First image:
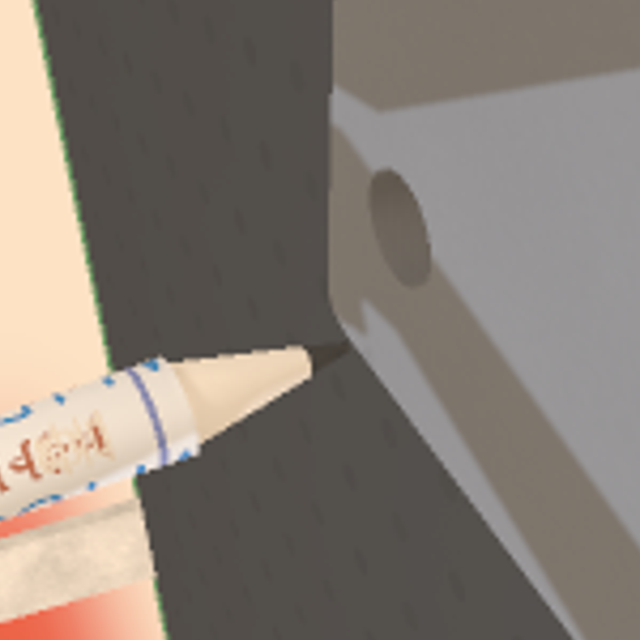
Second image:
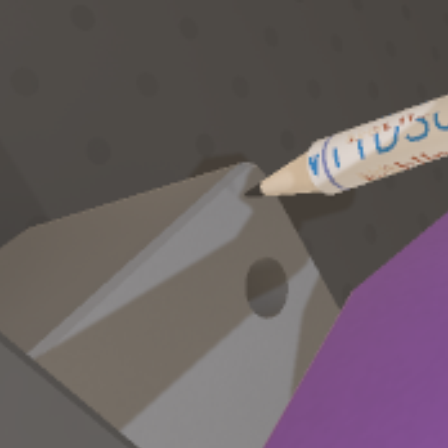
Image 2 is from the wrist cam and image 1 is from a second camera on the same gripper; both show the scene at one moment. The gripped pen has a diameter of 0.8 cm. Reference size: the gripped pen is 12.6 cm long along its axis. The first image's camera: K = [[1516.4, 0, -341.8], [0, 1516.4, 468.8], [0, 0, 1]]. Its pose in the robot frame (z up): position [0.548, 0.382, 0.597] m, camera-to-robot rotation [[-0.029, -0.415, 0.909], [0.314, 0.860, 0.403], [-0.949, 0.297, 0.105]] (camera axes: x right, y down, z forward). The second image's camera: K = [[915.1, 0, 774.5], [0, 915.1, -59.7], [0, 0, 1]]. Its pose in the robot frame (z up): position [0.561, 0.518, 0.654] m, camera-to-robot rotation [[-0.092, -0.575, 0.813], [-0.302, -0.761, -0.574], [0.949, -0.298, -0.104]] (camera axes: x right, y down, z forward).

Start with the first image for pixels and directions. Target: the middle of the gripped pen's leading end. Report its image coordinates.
[348, 346]

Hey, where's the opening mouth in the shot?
[399, 229]

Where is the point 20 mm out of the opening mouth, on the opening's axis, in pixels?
[112, 318]

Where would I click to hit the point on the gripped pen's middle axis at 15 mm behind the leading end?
[156, 413]

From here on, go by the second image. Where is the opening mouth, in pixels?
[267, 287]

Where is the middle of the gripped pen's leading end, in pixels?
[247, 194]

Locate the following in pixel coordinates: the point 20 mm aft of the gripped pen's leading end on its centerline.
[367, 152]

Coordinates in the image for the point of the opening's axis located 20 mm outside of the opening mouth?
[391, 251]

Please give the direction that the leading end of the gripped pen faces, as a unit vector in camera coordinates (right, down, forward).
[-0.93, 0.33, 0.13]

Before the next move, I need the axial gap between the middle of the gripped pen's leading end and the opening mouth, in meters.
0.0016

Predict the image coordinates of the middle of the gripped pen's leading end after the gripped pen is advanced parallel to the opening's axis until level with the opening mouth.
[237, 197]

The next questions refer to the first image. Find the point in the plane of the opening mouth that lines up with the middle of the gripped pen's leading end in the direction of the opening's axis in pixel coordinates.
[368, 340]

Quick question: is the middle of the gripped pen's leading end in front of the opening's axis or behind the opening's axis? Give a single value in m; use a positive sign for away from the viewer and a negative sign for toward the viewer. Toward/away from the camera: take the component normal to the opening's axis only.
0.0119

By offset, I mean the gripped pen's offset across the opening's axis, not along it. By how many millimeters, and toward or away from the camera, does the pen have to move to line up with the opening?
11.9 mm toward the camera.

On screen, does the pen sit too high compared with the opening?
No

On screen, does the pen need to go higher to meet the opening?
Yes

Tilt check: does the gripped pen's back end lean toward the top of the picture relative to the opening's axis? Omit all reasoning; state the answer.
no

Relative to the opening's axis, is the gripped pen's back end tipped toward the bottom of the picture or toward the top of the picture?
down

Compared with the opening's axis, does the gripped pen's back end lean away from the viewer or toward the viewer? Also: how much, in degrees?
1° away
